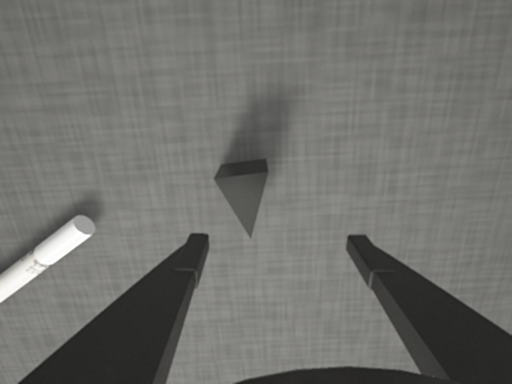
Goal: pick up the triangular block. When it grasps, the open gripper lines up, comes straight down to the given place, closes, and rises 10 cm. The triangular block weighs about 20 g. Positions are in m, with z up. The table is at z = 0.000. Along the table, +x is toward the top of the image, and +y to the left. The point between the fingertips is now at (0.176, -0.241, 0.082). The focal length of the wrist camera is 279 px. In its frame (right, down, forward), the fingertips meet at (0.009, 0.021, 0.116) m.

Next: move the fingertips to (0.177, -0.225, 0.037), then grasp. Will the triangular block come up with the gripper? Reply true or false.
false

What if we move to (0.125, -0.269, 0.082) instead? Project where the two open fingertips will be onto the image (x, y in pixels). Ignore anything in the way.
(272, 336) and (392, 336)

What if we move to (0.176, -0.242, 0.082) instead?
(211, 241) and (348, 242)

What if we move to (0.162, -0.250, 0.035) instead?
(237, 222) and (333, 223)

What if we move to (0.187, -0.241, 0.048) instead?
(218, 190) and (328, 191)

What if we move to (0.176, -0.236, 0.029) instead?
(214, 197) and (310, 198)

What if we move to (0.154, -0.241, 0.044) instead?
(221, 242) and (321, 243)

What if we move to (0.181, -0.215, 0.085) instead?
(141, 233) and (284, 234)

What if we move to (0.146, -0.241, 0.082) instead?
(212, 299) and (339, 300)
